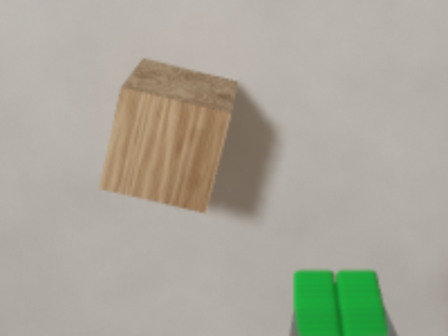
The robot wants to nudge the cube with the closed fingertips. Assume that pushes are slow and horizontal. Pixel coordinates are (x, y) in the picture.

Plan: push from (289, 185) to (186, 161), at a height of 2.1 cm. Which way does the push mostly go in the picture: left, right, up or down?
left

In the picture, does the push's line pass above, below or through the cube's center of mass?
Below it

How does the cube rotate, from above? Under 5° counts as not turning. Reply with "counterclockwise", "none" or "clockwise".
clockwise
